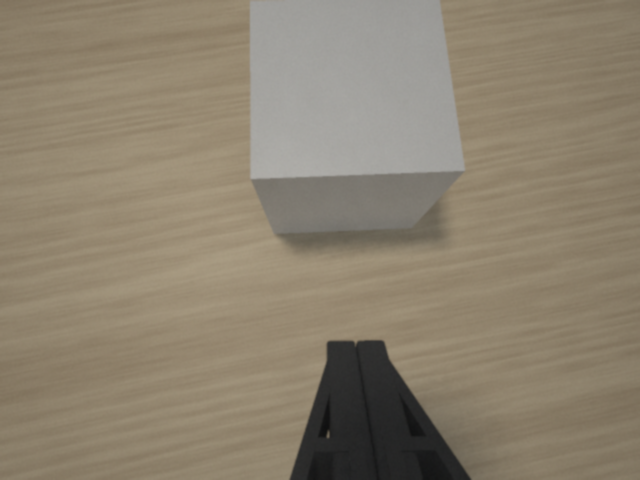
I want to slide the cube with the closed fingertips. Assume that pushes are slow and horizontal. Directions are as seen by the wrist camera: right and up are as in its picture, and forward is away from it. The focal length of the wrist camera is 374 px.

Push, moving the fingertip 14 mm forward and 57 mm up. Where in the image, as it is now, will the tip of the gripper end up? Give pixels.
(351, 142)

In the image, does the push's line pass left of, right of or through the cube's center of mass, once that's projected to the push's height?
Through it

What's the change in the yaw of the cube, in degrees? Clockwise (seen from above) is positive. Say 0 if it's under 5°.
0
